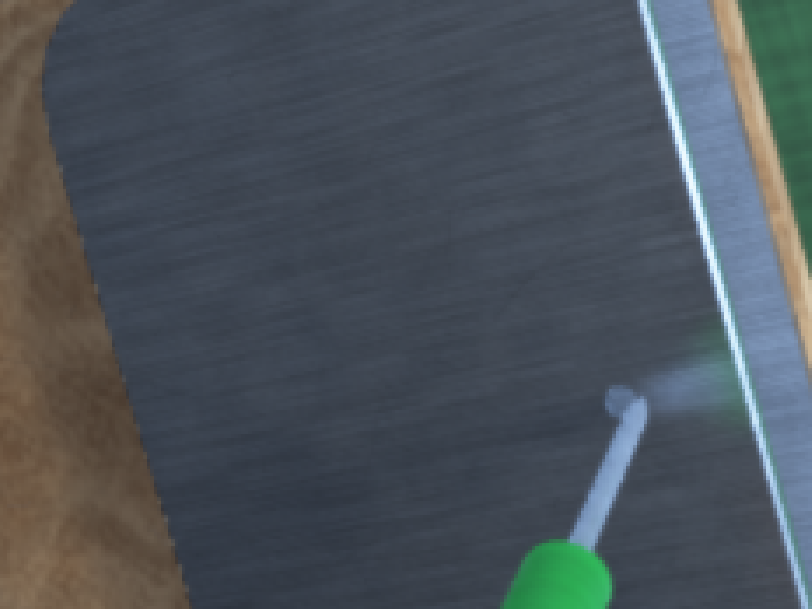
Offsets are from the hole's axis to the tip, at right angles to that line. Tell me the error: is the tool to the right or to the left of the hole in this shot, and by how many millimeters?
To the right, 2.1 millimeters
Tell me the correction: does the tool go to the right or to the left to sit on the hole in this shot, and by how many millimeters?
To the left, 2.1 millimeters
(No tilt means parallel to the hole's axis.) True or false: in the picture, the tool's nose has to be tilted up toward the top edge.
False
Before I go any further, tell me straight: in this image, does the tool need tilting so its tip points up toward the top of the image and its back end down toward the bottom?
No
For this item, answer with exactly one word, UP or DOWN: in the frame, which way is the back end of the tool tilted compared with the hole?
DOWN
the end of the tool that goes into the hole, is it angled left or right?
left
